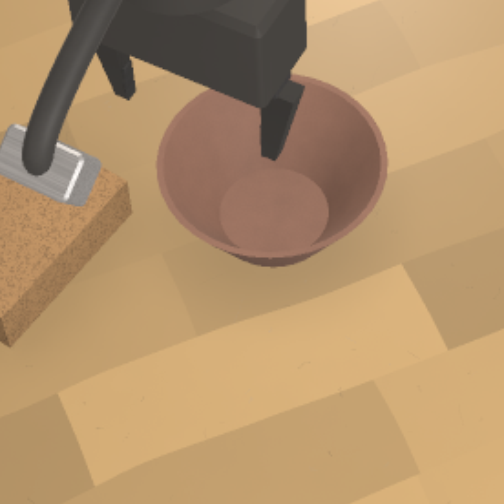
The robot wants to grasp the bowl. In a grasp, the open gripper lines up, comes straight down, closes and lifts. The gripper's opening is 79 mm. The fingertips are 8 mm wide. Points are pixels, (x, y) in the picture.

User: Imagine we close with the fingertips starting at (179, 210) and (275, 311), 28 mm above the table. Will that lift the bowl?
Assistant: No
